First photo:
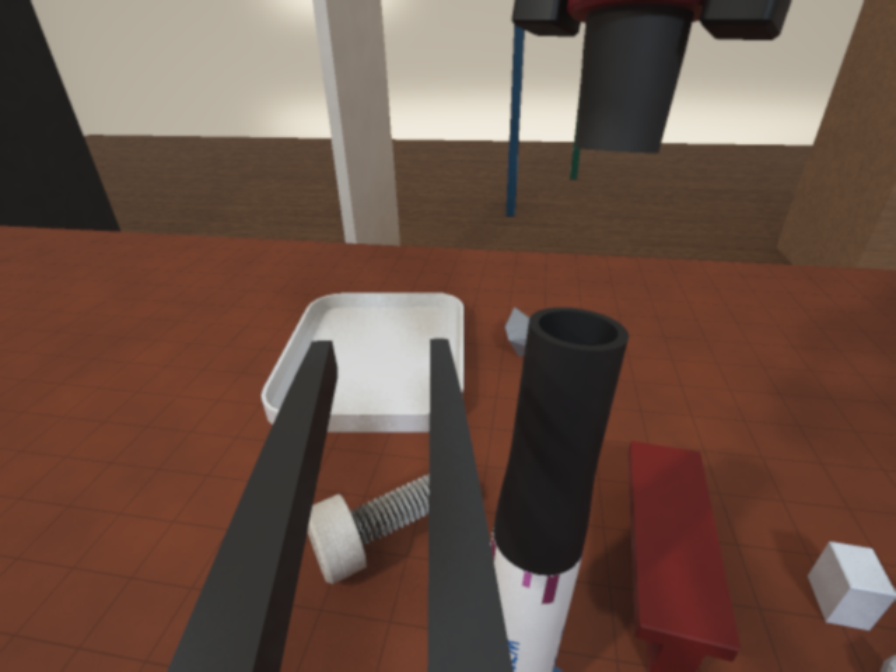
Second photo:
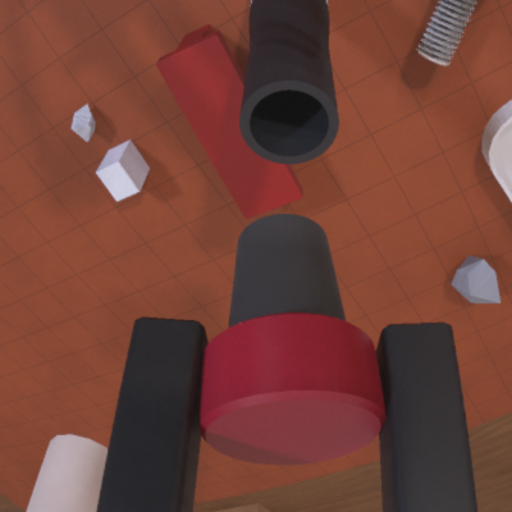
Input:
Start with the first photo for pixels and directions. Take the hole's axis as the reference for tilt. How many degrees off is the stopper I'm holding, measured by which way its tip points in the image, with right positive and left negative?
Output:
2°
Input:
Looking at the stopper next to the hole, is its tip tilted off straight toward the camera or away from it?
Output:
Its tip is tilted off toward the camera.
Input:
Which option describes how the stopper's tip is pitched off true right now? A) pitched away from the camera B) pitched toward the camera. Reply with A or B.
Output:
B
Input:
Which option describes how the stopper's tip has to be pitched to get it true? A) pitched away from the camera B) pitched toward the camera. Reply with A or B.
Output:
A
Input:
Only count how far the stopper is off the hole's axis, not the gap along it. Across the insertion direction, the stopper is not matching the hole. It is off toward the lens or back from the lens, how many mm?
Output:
Toward the lens, 1 mm.
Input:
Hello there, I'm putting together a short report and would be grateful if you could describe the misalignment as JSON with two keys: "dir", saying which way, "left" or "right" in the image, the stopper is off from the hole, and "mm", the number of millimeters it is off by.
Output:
{"dir": "right", "mm": 1}
